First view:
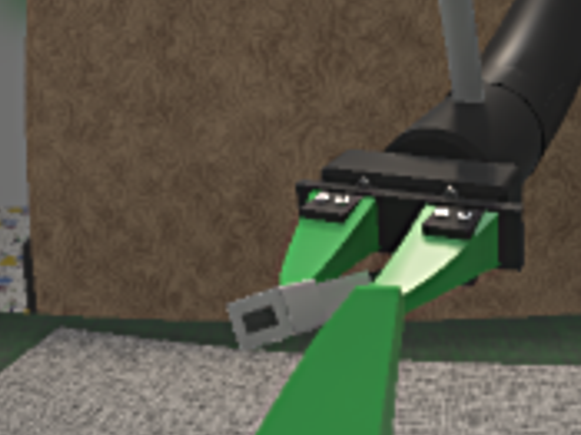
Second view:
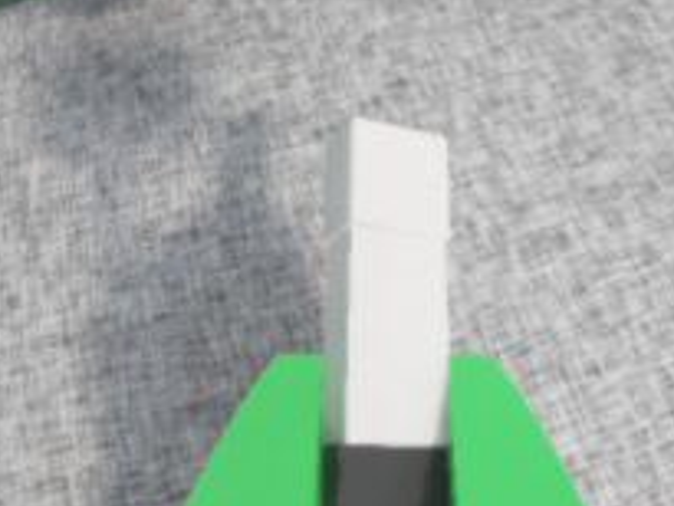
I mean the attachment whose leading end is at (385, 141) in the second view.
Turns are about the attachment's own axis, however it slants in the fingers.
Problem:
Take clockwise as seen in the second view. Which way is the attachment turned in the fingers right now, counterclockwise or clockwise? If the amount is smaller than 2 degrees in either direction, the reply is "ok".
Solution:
clockwise
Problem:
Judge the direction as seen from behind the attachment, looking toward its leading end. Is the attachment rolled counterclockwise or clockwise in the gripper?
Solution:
clockwise
